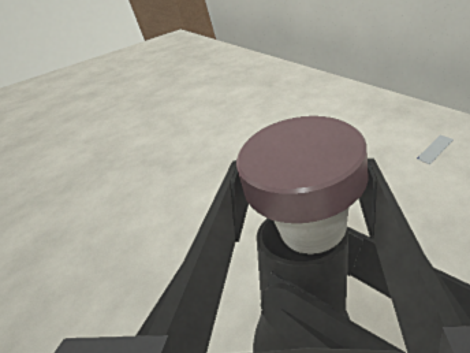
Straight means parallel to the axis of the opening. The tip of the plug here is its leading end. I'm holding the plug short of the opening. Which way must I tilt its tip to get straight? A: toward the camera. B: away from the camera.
A
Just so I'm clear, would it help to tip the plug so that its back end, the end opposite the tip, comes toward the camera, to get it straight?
No
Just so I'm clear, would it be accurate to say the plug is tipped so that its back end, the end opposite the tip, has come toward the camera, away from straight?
Yes
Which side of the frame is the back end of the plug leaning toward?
Left
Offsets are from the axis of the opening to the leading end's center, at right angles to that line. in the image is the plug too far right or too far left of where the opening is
too far right
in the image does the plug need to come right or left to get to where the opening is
left
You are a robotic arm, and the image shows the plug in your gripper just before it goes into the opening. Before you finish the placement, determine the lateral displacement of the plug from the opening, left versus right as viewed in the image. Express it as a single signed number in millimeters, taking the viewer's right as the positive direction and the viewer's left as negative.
+4.5 mm
